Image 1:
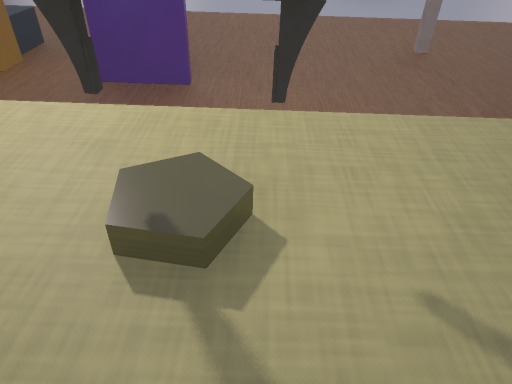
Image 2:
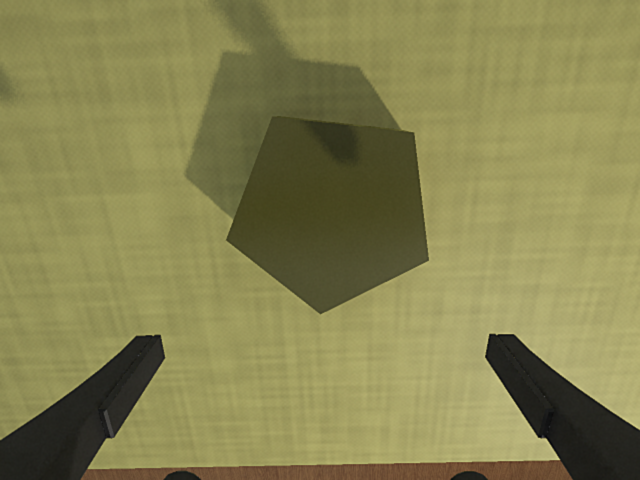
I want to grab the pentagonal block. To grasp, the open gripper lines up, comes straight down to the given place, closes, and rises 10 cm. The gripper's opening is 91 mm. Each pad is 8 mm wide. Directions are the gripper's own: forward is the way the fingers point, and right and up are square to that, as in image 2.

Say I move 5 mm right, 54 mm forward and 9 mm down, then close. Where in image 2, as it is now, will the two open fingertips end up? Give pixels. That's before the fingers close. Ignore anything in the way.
[230, 286] and [439, 285]

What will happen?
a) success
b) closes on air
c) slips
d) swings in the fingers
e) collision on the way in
c
